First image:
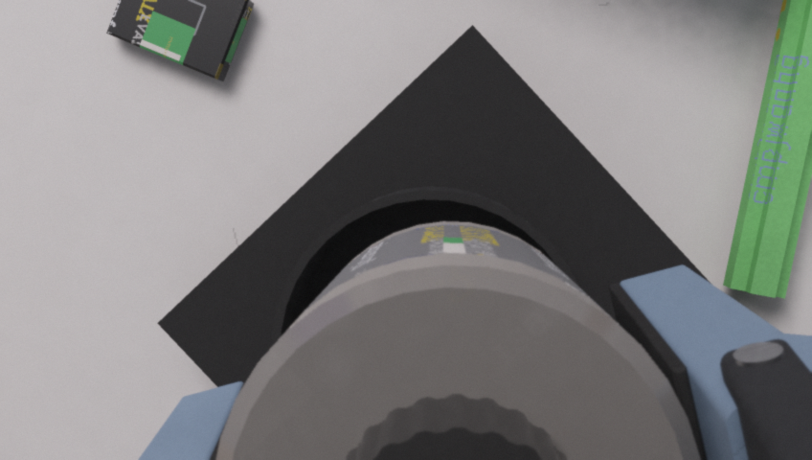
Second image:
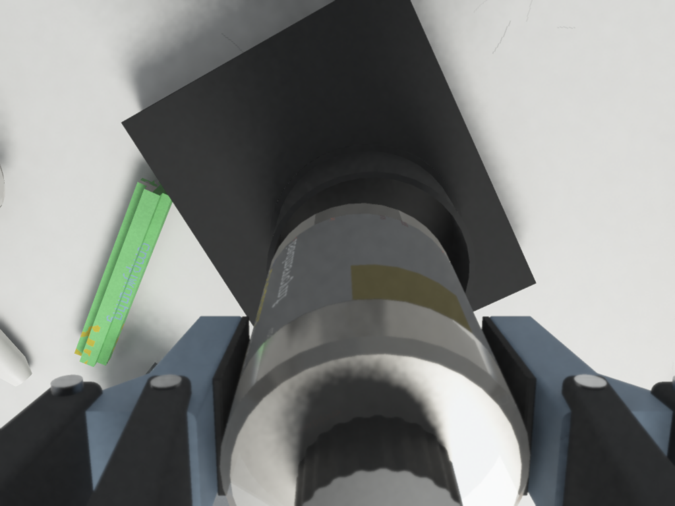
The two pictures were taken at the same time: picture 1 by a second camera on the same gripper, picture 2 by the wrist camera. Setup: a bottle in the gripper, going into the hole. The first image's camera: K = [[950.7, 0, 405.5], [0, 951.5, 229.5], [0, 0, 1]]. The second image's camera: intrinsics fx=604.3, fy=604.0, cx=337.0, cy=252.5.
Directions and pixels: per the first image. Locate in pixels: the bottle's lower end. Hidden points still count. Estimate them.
[450, 363]

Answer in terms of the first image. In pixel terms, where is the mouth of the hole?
[430, 351]

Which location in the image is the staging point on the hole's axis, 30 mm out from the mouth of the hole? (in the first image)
[428, 388]

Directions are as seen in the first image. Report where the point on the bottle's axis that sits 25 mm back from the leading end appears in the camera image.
[452, 398]

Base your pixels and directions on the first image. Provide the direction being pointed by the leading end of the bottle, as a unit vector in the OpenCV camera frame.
[0.04, -0.07, 1.00]

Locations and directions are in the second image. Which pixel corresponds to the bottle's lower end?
[359, 290]

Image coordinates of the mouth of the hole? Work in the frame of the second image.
[370, 273]

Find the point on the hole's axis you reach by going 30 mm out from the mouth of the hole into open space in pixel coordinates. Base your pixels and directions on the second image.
[377, 321]

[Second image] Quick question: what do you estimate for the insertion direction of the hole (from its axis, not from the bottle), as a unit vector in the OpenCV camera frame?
[0.00, -0.36, 0.93]

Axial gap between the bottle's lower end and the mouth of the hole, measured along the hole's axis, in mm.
12.9 mm

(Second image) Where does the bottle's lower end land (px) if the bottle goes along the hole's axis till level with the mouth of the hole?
[358, 271]

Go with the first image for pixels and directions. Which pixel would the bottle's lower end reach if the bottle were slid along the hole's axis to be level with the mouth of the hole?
[450, 349]
